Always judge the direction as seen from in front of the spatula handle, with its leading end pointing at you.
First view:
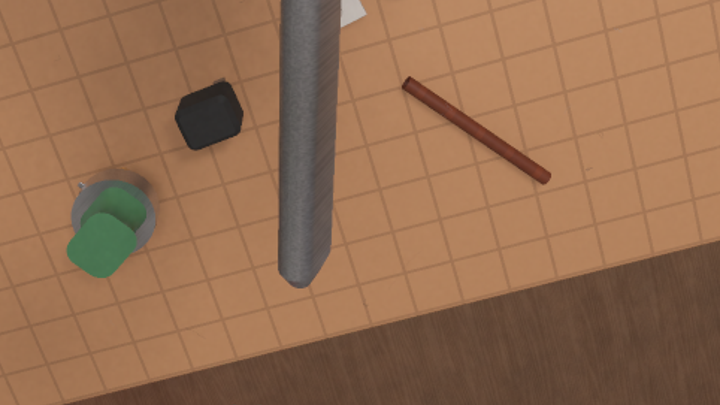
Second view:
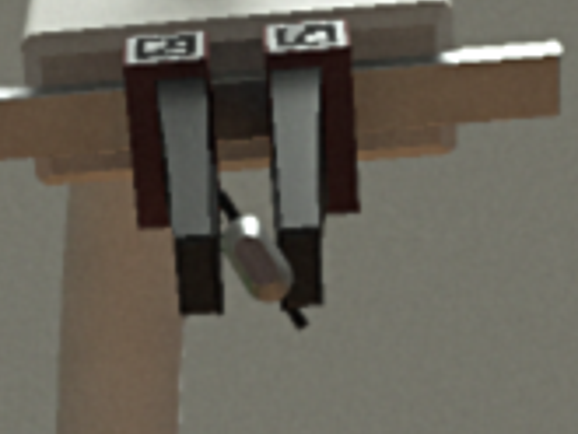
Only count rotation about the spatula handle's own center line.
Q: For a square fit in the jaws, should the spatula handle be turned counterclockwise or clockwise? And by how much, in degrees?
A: clockwise, 28 degrees

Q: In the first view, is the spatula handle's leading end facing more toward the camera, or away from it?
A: away
